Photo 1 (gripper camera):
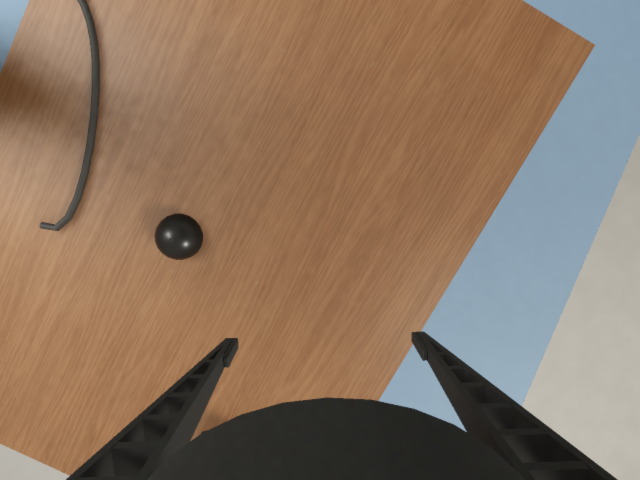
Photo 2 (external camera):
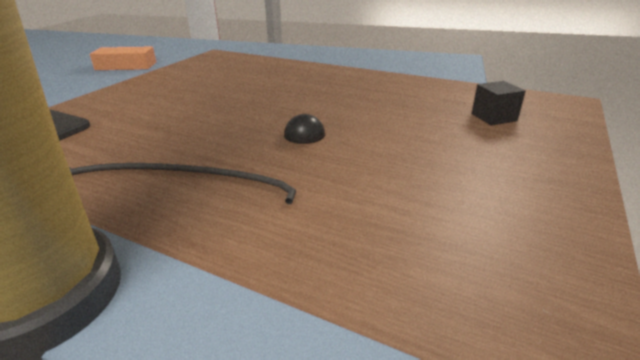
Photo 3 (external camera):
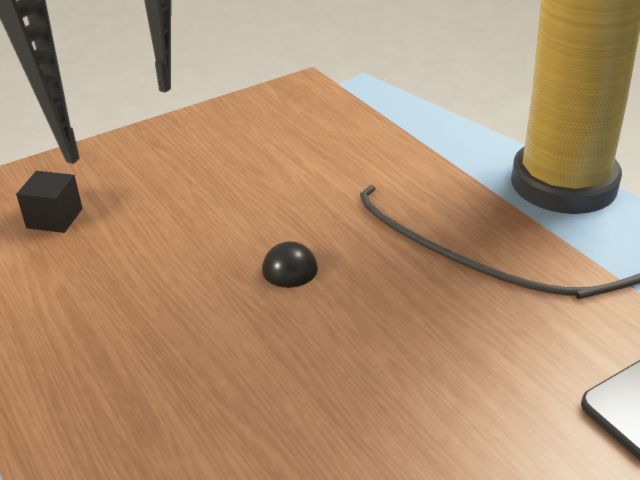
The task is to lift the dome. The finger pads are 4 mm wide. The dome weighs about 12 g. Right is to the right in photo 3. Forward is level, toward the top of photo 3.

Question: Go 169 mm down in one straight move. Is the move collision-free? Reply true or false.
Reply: true
